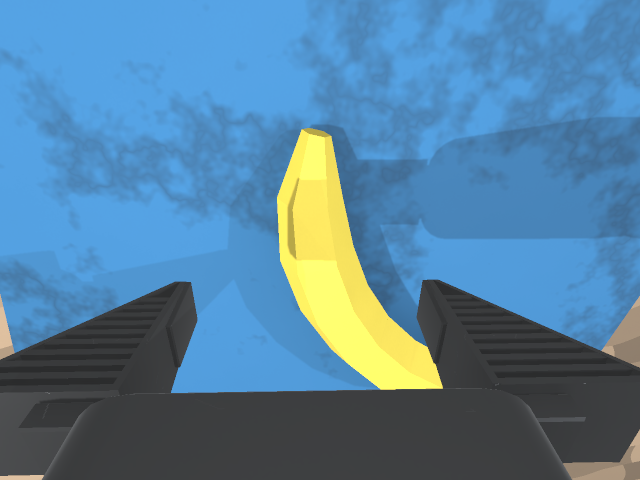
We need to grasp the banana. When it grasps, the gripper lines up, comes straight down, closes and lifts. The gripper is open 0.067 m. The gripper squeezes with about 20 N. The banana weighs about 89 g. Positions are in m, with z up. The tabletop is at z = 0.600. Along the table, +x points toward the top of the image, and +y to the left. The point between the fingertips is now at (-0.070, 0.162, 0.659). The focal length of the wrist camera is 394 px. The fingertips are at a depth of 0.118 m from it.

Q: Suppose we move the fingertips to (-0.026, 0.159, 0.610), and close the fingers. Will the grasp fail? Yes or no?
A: Yes
